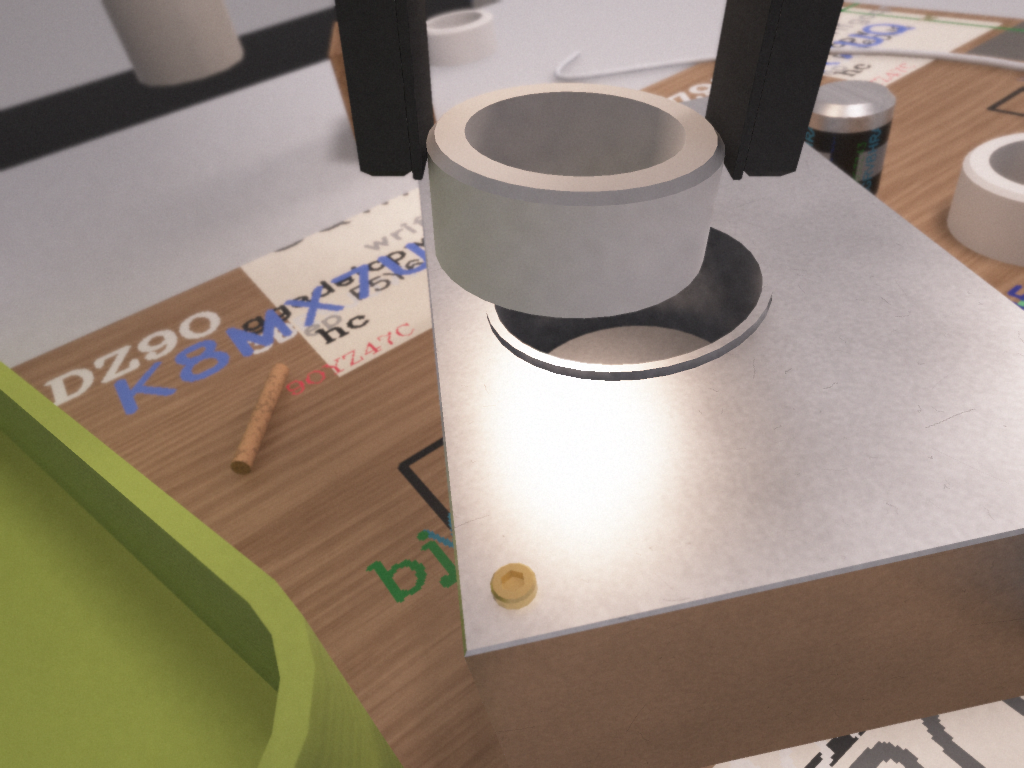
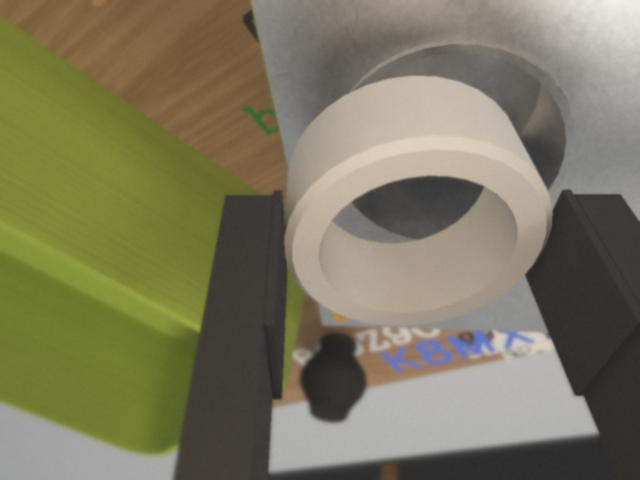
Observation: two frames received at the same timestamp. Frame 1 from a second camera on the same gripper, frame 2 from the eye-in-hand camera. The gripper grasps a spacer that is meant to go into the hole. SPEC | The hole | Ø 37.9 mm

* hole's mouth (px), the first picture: (623, 280)
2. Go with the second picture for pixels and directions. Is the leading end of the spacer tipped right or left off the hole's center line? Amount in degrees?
left, 9°
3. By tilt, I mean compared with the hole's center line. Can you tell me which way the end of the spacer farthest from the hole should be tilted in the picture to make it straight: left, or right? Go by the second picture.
Left
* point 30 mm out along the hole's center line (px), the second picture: (453, 299)
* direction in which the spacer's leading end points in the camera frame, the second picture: [-0.02, -0.72, 0.69]
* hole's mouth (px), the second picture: (444, 162)
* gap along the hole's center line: 7.5 mm
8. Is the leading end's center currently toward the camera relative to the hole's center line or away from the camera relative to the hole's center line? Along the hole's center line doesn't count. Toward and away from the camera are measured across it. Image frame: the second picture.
toward
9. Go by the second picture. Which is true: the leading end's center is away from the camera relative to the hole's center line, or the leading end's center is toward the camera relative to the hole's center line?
toward
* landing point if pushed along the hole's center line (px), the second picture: (402, 157)
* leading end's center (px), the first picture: (567, 240)
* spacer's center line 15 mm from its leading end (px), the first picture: (574, 132)
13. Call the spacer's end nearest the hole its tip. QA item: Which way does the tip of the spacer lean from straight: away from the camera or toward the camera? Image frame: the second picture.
The tip leans 2° toward the camera.
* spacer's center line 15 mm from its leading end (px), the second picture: (415, 251)
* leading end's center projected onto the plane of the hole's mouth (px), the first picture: (573, 286)
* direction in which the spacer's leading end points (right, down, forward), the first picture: [0.00, 0.75, 0.66]
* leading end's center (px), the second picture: (401, 184)
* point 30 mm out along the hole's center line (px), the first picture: (609, 61)
